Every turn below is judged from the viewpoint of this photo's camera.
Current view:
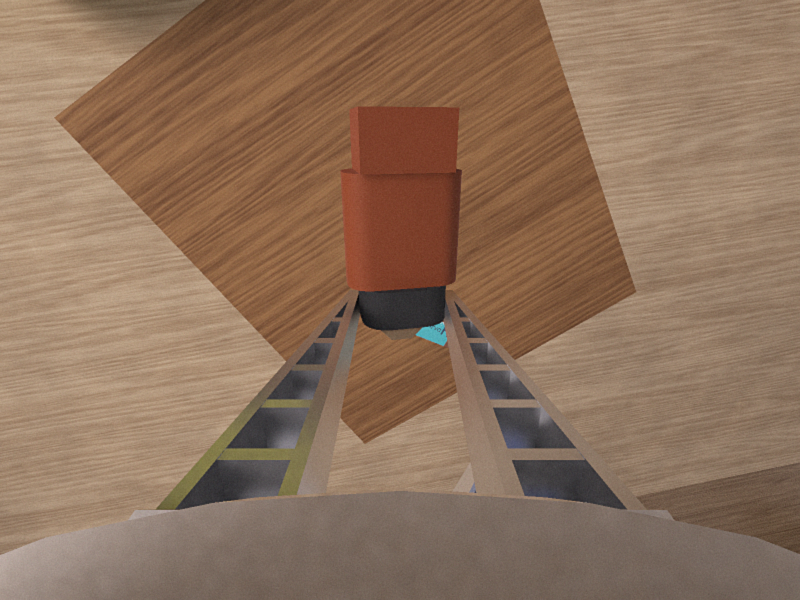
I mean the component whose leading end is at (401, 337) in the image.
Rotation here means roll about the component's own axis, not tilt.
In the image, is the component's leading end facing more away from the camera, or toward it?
away
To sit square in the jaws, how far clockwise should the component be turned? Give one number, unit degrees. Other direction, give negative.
12
